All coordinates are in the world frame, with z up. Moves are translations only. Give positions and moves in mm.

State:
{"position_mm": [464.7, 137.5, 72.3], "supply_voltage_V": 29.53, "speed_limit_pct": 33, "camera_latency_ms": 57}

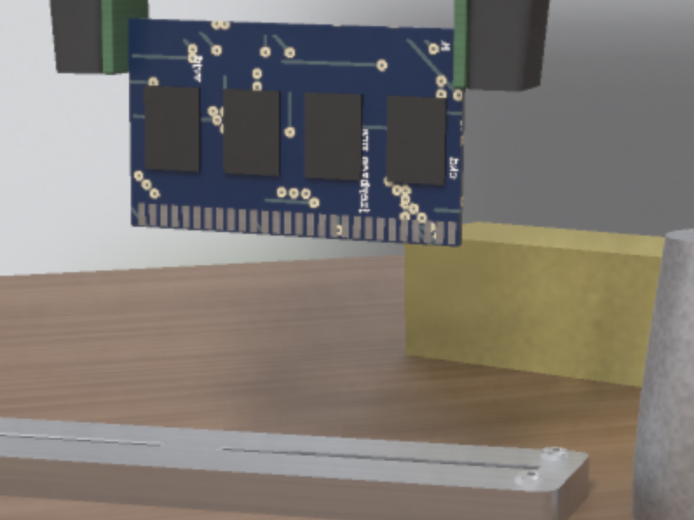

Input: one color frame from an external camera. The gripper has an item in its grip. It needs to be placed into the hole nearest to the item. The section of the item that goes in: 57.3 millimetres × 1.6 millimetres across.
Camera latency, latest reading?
57 ms
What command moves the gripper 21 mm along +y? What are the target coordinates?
[464.7, 158.5, 72.3]
